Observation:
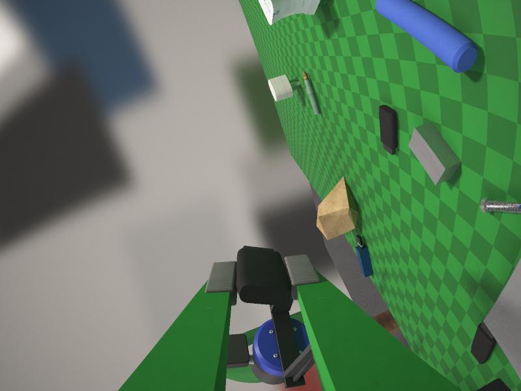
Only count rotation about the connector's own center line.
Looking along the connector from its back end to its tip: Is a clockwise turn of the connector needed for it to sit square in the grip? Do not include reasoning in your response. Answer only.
no
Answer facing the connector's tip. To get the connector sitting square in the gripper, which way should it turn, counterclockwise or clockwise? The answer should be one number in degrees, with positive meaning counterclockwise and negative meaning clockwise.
-13
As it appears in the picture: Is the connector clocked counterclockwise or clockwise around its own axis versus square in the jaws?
clockwise
